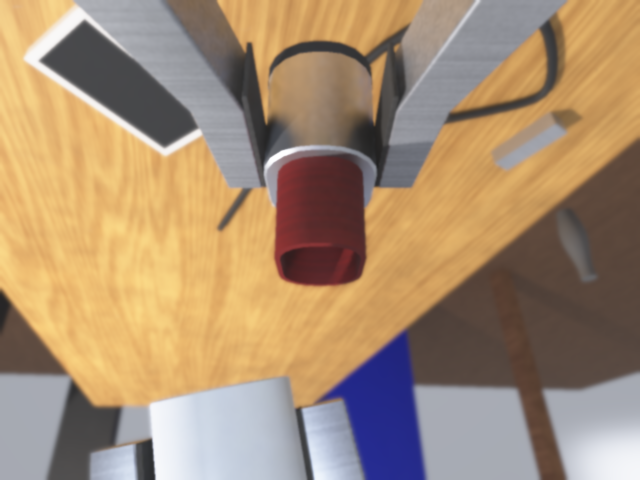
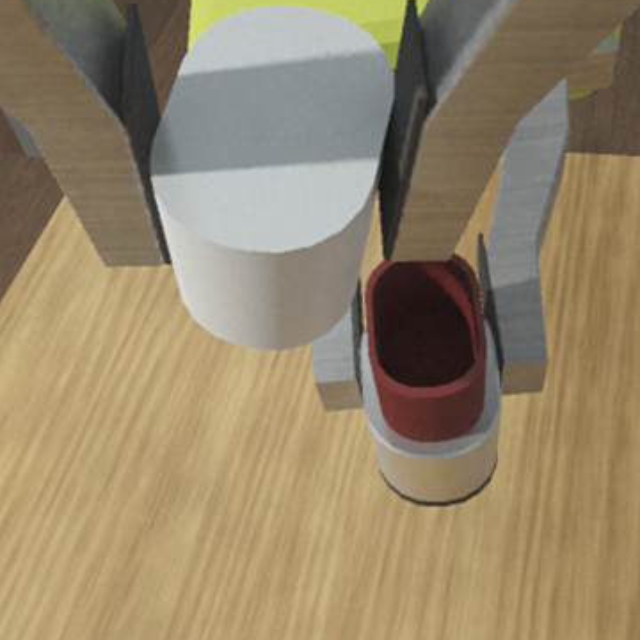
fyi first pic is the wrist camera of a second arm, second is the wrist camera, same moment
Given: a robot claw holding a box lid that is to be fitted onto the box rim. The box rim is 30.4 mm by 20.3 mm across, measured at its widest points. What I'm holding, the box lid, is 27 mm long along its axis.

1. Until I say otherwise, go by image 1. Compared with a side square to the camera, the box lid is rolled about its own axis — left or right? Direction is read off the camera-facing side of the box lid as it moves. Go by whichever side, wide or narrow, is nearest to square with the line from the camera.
right
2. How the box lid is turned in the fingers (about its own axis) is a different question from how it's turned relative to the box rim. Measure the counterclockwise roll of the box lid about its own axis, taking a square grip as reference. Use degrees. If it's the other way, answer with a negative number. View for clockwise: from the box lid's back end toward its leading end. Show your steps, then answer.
Across its leading end, its midline runs from [153, 403] to [283, 377]
Square in the fingers, that would run from [156, 403] to [283, 376]
So it's rolled about 15° clockwise
So: -15
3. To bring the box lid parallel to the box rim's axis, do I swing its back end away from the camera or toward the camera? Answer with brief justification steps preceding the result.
If it were straight, the box lid would be seen about 86° from end-on
It's seen about 89° from end-on
Its back end leans 89 - 86 = 3° away from the camera, so its leading end points toward the camera
So: toward
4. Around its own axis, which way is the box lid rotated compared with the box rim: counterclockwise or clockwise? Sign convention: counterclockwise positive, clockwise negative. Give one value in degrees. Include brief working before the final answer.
Across its leading end, its midline runs from [153, 403] to [283, 377]
Matched to the box rim, that would run from [156, 403] to [283, 376]
So it's rolled about 15° clockwise
So: -15
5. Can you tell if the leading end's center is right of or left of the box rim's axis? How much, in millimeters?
left, 20.5 mm
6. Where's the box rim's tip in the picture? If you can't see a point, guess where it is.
[320, 267]
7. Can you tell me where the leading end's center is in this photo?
[220, 389]
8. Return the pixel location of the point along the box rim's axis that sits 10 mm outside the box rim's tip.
[320, 310]
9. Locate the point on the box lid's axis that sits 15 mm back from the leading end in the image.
[230, 468]
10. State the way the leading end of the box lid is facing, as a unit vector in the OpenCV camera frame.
[-0.19, -0.94, 0.30]
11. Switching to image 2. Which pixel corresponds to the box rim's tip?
[423, 319]
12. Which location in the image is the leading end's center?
[277, 240]
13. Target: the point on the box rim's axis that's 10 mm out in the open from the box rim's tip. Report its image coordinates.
[421, 288]
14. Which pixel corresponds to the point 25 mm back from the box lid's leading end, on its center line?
[274, 130]
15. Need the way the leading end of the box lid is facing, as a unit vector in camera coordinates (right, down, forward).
[0.00, 0.38, 0.92]
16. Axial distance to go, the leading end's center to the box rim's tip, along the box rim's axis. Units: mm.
26.9 mm
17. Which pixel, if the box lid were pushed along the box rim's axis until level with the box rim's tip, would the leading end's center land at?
[308, 328]
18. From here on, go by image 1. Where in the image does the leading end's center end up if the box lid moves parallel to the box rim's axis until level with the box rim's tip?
[230, 266]
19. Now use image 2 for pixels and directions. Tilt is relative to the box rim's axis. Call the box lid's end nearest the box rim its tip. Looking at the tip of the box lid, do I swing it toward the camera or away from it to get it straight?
Toward
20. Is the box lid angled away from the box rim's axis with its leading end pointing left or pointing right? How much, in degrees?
left, 10°
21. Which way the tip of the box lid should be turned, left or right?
It should be turned to the right.
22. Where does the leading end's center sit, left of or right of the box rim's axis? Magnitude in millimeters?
left, 20.3 mm
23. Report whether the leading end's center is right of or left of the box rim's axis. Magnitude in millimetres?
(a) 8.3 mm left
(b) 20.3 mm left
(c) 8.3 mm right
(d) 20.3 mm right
b
